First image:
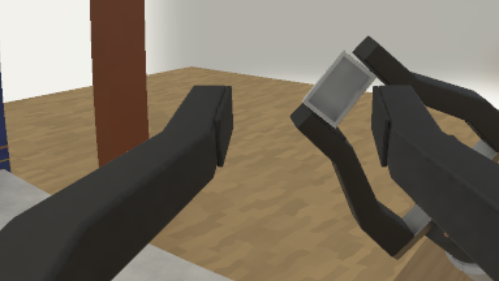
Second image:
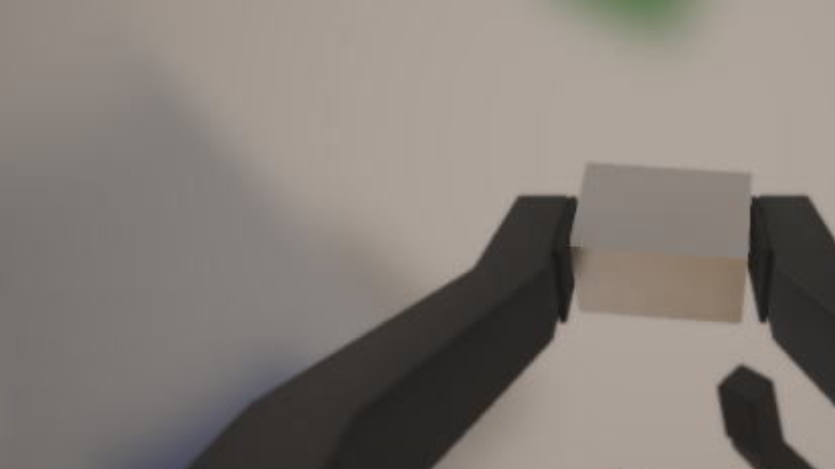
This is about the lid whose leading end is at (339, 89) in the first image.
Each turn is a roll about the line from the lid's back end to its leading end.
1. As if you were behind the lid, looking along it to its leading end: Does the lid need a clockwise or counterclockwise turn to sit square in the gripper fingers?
counterclockwise
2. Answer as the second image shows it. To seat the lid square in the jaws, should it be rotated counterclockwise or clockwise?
counterclockwise
